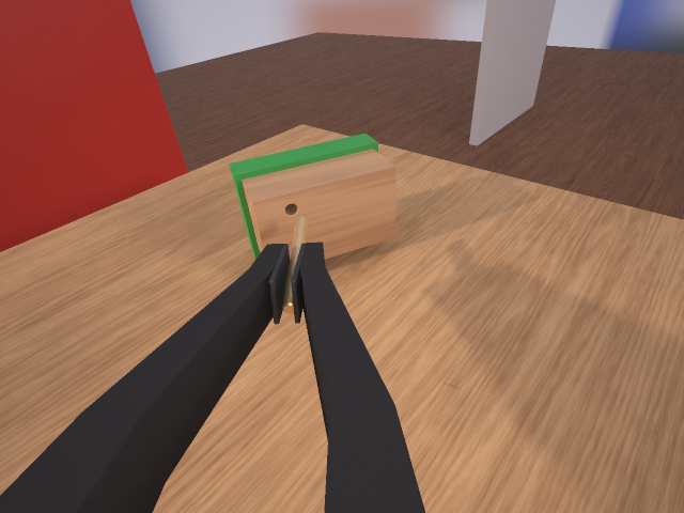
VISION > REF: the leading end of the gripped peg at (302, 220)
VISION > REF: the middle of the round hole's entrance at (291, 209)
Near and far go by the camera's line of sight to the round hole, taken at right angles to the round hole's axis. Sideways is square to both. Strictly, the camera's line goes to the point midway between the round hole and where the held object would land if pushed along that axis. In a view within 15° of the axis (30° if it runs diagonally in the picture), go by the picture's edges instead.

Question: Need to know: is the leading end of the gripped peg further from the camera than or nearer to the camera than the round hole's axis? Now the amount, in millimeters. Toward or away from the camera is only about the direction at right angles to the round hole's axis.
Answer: nearer, 0.3 mm
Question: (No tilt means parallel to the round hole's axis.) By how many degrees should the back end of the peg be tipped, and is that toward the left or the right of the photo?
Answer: 21°, toward the right.
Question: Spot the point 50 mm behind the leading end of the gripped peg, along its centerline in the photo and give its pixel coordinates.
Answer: (290, 299)
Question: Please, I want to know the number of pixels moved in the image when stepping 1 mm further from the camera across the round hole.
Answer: 1.8
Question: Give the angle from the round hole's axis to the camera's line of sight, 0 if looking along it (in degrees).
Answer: 32°
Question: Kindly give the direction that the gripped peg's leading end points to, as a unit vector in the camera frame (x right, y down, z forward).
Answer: [0.00, -0.62, 0.79]
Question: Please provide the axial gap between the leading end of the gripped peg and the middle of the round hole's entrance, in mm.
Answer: 12.6 mm
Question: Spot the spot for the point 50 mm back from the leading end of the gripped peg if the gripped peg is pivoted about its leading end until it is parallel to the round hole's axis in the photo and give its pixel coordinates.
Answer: (344, 288)
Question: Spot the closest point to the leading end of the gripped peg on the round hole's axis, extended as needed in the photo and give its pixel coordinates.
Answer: (299, 222)
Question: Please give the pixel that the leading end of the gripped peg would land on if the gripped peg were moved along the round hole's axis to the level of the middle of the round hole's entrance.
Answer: (294, 207)
